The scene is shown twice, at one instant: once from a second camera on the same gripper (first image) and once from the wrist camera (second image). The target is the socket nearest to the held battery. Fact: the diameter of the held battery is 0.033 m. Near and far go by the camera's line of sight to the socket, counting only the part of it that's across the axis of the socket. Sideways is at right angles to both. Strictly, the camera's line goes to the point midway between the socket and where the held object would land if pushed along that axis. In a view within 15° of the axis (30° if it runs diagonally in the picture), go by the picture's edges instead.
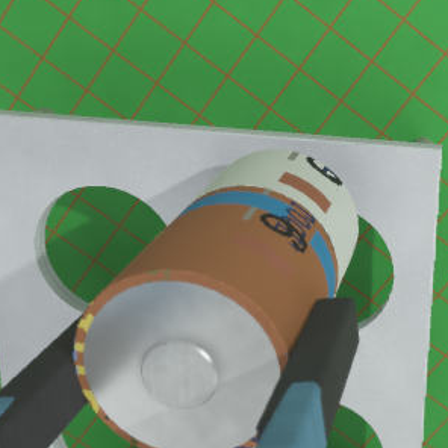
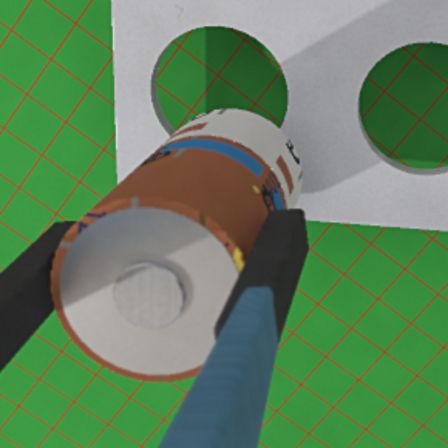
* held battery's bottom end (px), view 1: (282, 222)
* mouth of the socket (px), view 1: (321, 272)
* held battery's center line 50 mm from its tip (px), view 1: (206, 335)
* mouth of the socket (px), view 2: (219, 94)
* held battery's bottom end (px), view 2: (232, 176)
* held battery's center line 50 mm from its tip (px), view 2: (170, 265)
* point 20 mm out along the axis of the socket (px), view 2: (197, 116)
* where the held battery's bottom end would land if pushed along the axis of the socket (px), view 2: (244, 158)
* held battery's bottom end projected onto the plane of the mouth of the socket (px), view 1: (295, 204)

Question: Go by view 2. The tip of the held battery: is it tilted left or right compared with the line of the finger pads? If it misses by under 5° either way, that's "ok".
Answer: ok

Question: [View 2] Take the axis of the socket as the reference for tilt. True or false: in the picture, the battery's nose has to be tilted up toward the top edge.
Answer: True

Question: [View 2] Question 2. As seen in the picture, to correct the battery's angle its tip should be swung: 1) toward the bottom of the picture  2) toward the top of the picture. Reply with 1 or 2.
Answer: 2

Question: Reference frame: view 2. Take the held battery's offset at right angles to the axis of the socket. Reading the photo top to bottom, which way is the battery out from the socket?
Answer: Toward the bottom

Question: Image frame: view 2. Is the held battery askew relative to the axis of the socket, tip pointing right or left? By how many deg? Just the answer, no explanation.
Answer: left, 1°
